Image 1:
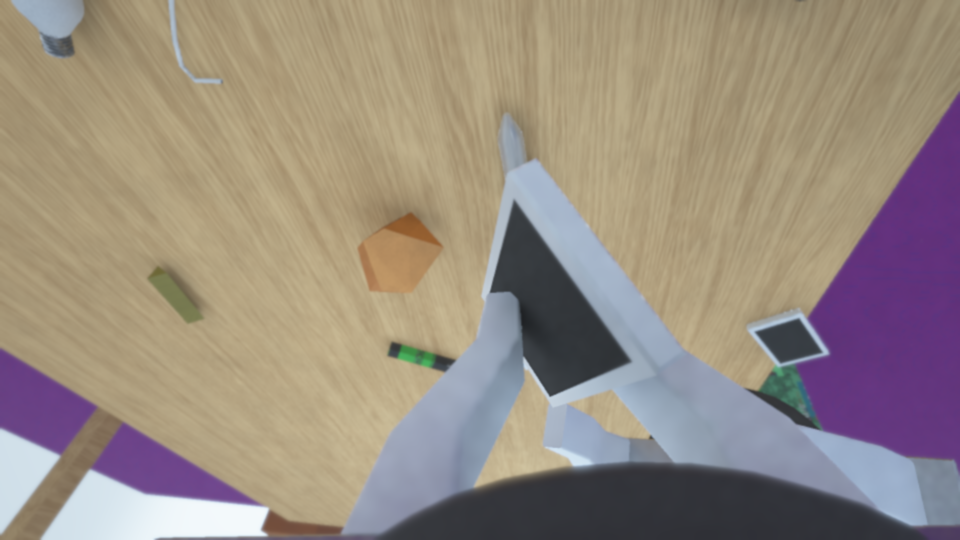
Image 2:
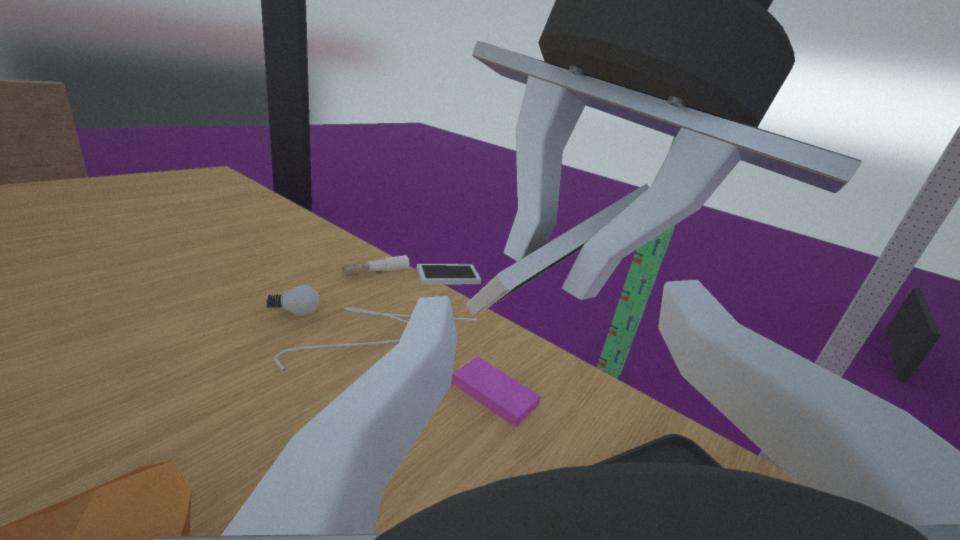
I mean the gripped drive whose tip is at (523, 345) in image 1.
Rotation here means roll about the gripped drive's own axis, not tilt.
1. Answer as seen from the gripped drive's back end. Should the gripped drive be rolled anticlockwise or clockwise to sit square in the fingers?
clockwise
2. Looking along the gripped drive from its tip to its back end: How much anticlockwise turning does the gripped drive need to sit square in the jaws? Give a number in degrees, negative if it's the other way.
30.0
